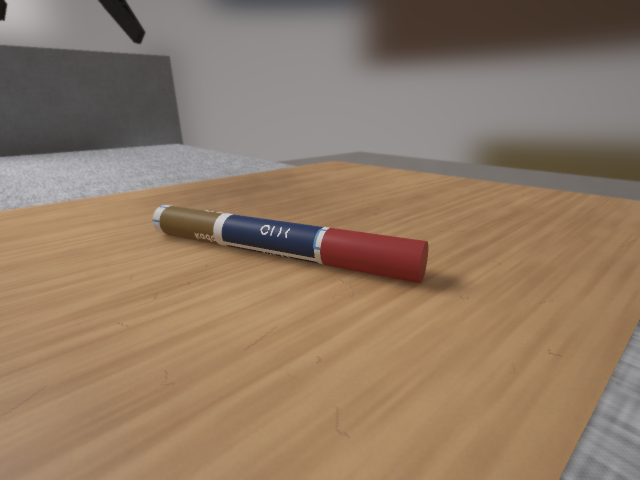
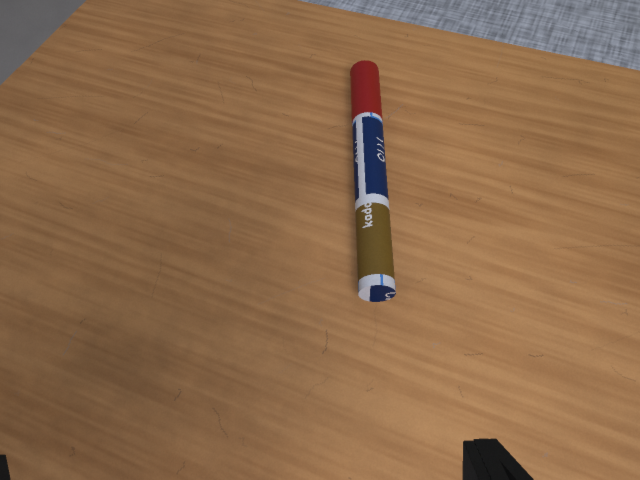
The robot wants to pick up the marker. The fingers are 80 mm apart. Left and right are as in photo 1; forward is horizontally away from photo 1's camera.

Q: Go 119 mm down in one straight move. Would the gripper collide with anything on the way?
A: Yes
